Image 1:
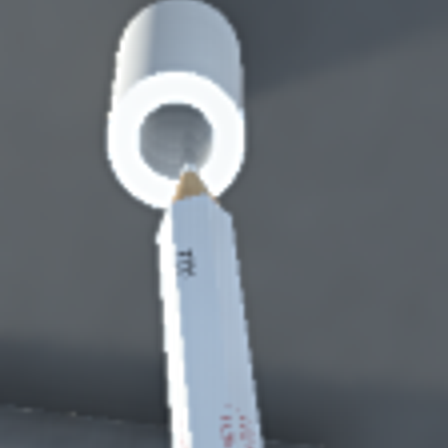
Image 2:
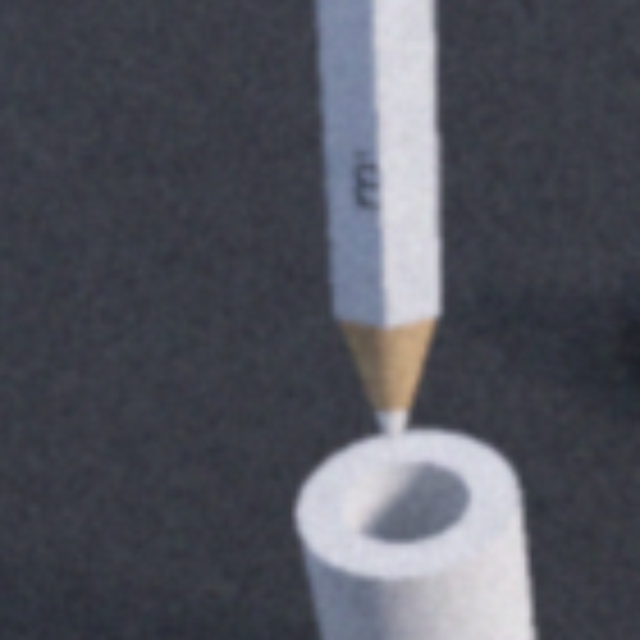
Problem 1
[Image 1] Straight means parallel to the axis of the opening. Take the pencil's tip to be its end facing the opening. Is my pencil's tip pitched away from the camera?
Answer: No.
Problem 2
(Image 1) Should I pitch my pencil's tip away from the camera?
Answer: Yes.
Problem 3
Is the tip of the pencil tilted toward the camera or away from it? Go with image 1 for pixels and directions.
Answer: toward
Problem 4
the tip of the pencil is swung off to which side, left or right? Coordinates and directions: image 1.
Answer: left
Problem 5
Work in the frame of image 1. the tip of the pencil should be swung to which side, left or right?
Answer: right
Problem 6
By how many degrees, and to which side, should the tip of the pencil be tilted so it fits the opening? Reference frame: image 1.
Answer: 5.0° to the right
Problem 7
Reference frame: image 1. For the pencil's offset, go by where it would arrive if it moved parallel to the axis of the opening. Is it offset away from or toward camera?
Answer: Away
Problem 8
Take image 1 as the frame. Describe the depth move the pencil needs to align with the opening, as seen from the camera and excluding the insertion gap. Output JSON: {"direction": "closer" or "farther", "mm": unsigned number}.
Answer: {"direction": "closer", "mm": 0.8}
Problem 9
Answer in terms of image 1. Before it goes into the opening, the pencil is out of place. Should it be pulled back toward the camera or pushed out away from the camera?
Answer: Pulled back
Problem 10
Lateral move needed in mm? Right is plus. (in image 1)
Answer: -1.5 mm
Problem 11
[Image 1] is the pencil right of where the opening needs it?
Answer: yes
